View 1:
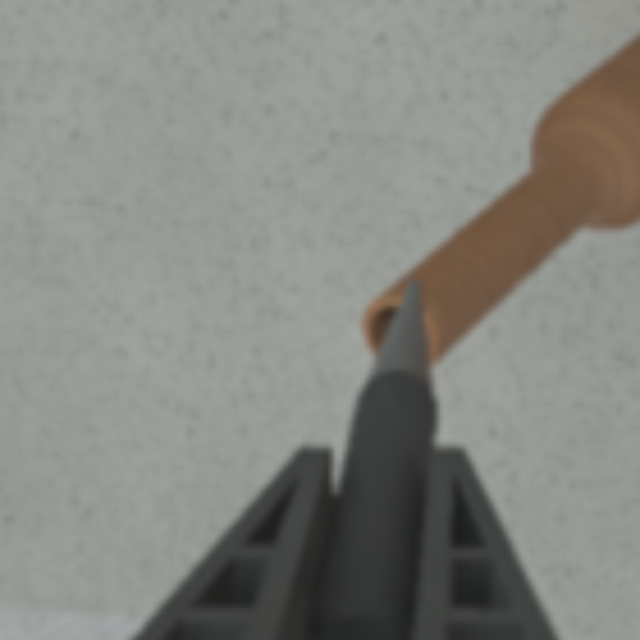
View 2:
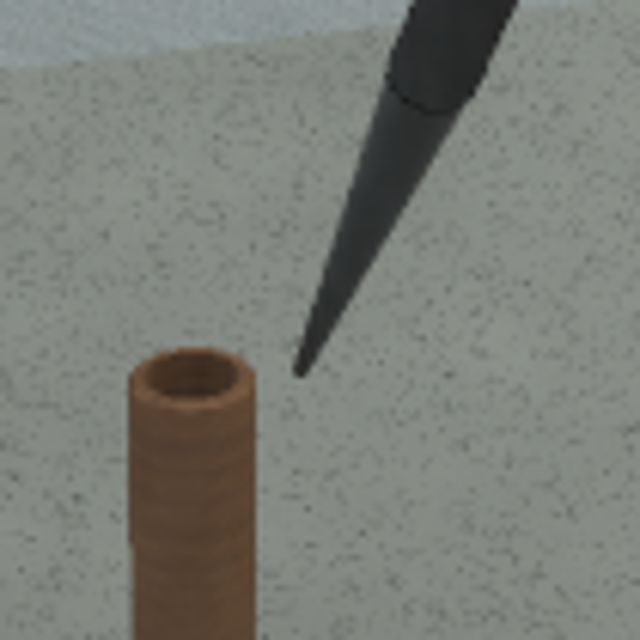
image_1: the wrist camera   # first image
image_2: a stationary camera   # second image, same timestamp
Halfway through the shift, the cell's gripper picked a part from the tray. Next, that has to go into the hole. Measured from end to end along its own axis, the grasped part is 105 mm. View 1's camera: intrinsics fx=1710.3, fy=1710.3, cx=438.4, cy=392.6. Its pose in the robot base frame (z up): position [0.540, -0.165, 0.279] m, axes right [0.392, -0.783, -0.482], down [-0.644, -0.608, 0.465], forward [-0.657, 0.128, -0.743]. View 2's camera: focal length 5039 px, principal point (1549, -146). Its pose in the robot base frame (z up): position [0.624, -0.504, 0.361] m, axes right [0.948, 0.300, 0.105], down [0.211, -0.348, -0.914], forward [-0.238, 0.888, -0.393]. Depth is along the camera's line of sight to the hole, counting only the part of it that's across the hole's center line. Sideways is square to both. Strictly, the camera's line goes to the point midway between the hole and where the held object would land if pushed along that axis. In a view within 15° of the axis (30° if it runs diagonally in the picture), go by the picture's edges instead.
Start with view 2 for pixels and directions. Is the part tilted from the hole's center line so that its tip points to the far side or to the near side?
far side
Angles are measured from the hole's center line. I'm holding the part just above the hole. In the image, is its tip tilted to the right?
No
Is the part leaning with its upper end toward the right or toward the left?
Its upper end is leaning toward the right.
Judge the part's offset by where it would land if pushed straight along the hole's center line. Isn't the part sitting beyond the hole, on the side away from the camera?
No
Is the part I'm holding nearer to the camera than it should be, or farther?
It's nearer than it should be.
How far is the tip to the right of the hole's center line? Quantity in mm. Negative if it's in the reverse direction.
+10.1
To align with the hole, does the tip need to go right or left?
left
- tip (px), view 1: (414, 285)
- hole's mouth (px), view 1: (398, 337)
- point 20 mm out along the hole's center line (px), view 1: (318, 409)
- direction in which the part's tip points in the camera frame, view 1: [0.02, -0.30, 0.95]
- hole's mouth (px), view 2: (192, 375)
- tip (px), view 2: (300, 371)
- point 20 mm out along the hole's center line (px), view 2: (192, 192)
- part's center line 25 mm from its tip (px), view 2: (363, 230)
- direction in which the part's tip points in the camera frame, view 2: [-0.41, 0.59, 0.69]
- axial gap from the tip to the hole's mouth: 3.1 mm
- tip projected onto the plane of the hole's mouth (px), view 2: (299, 399)
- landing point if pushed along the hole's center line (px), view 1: (426, 275)
